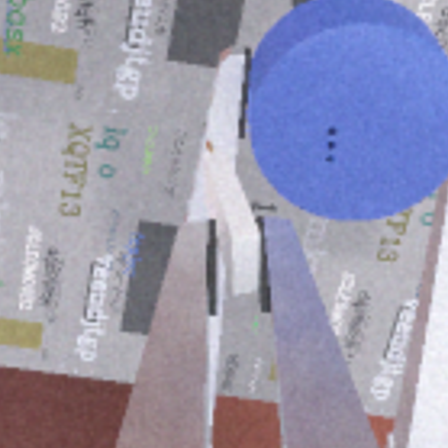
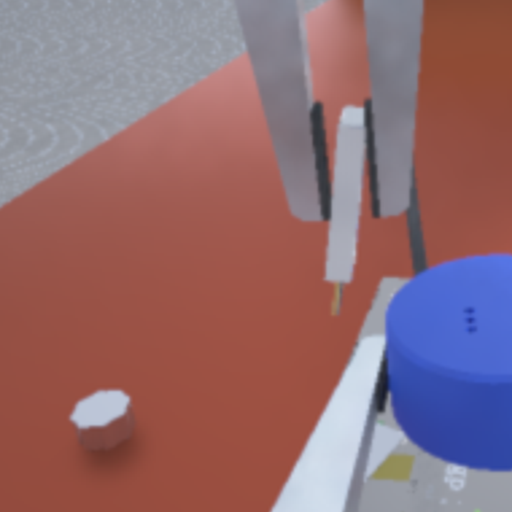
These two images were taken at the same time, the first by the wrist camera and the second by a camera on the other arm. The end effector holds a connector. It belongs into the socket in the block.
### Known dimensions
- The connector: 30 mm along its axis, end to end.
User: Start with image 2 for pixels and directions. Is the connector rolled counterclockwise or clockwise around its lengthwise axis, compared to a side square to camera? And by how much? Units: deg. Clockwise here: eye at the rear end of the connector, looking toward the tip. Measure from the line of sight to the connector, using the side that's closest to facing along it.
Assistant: Can't tell exactly from this view: somewhere between 19 deg clockwise and 10 deg counterclockwise. A closer look or another angle would help.
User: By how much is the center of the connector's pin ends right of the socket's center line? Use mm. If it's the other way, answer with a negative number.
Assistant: -20
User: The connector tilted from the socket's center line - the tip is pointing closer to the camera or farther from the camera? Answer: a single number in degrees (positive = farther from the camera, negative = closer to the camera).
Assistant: 0
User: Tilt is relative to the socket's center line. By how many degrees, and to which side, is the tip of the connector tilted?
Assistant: 10° to the left
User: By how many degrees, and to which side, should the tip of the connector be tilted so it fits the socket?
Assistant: 10° to the right
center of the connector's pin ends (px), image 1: (209, 157)
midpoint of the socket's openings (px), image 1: (331, 146)
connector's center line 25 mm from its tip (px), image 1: (240, 246)
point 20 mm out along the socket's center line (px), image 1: (348, 213)
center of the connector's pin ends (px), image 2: (337, 304)
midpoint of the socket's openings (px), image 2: (470, 319)
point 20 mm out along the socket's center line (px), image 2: (466, 199)
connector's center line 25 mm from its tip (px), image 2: (351, 147)
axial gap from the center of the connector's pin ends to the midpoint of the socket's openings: 4 mm
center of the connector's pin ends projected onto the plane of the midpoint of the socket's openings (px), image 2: (339, 326)
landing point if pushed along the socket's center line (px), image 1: (209, 146)
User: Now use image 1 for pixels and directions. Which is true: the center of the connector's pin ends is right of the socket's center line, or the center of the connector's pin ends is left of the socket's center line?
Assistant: left
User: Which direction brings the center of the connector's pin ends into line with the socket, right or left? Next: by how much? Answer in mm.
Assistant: right, 20 mm
